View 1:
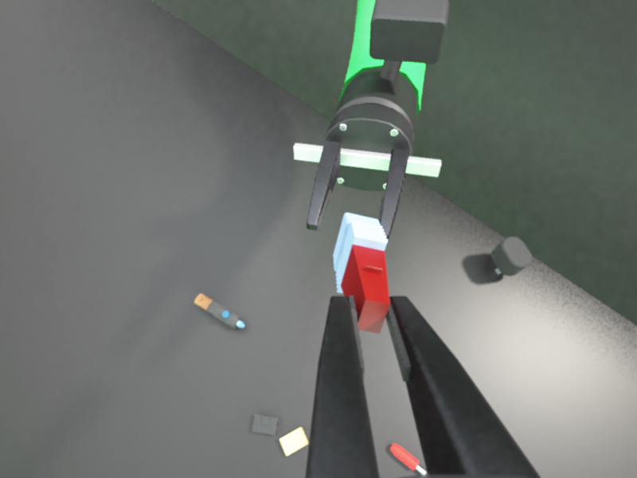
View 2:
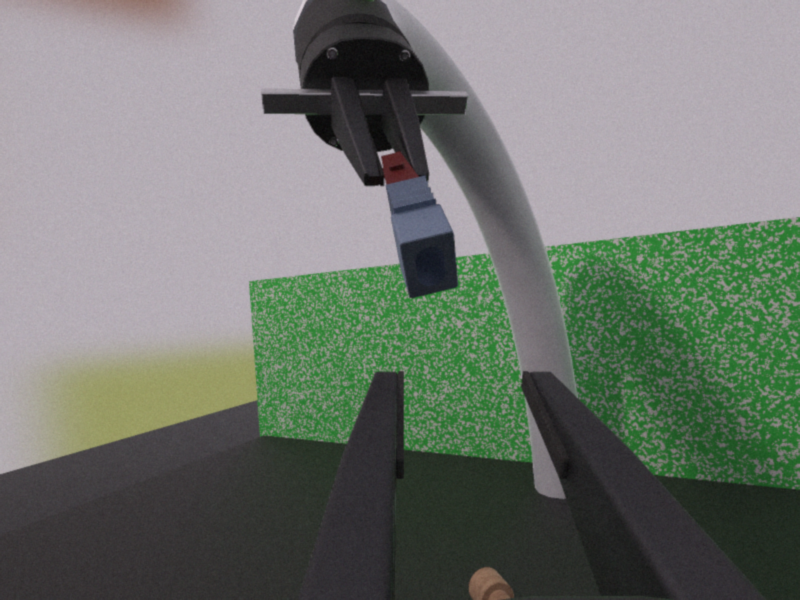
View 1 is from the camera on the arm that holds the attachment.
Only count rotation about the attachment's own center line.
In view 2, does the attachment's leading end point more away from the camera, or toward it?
toward
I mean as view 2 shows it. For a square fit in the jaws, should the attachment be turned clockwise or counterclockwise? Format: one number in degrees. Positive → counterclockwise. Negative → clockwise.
-13
